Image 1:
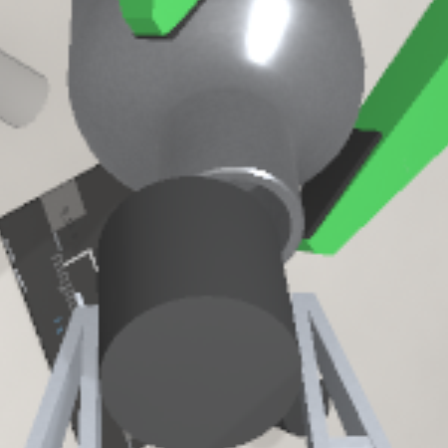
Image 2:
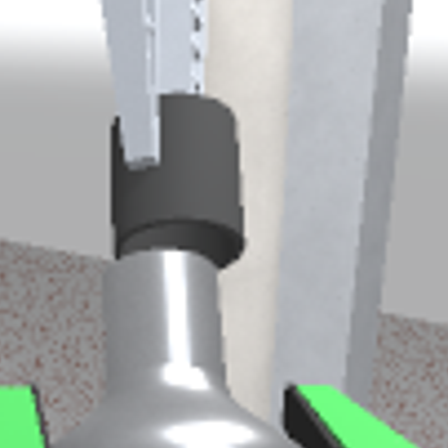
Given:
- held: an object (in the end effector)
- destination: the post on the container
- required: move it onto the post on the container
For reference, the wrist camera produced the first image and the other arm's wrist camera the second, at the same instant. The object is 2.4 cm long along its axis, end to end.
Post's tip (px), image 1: (231, 229)
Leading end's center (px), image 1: (188, 252)
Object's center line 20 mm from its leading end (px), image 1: (199, 352)
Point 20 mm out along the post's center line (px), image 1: (241, 329)
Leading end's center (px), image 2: (178, 250)
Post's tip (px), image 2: (159, 275)
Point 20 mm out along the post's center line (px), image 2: (153, 171)
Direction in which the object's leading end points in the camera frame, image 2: [-0.04, 0.90, -0.44]
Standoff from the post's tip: 7.0 mm
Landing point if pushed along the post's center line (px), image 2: (180, 287)
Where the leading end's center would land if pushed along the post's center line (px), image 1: (186, 219)

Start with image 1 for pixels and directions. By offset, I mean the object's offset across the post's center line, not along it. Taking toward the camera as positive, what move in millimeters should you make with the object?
-2.1 mm

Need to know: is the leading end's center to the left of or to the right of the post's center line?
Left

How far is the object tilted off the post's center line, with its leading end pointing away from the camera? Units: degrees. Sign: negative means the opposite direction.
2.0

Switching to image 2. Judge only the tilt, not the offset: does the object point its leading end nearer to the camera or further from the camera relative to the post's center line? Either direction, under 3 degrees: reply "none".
none

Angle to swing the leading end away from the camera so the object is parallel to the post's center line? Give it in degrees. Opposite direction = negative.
-2.0
